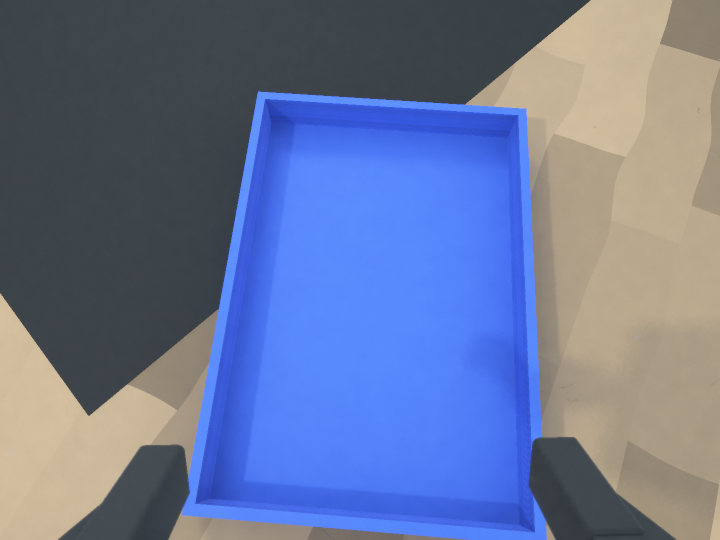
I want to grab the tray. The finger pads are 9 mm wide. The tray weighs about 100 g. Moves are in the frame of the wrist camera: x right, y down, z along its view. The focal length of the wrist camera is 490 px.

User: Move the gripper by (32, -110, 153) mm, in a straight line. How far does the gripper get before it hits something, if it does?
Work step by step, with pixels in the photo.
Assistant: Path of the gripper's tip: (359, 466) to (424, 125)
Height above the table: 114 mm to 7 mm
After 181 mm, a finger hits the tray at (505, 119).
Answer: About 181 mm

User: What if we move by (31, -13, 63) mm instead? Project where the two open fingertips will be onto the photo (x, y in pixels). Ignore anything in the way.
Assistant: (355, 348) and (558, 345)

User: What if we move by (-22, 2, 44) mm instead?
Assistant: (165, 413) and (398, 409)

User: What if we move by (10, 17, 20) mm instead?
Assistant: (259, 509) and (541, 503)

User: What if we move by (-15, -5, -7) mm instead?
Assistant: (91, 459) and (461, 452)
